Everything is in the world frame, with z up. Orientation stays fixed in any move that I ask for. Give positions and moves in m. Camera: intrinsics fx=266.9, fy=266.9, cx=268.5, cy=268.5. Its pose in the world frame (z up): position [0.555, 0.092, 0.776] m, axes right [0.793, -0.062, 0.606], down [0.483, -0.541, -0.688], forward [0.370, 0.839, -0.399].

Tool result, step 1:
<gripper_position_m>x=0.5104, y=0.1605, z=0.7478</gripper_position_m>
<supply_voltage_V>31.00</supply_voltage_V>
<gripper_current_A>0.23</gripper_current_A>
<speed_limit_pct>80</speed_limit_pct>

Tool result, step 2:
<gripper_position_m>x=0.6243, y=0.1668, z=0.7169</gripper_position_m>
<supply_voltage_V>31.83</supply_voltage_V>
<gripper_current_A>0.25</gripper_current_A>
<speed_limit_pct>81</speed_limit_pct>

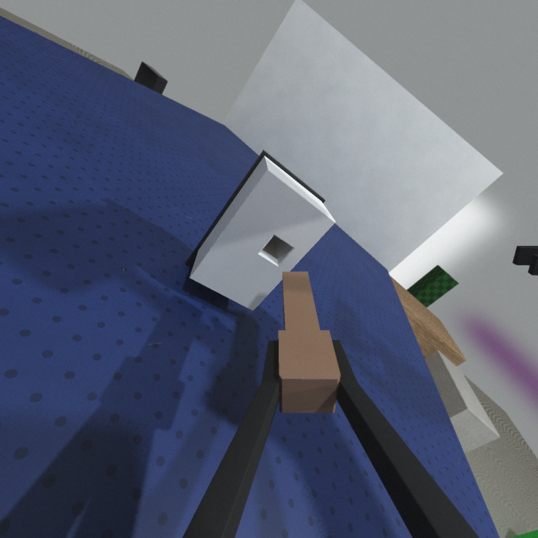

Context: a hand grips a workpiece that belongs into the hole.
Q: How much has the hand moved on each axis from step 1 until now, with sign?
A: x=0.1139, y=0.0063, z=-0.0309
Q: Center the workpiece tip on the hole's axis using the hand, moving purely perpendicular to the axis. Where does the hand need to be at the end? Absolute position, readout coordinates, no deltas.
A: x=0.6080, y=0.1668, z=0.7215
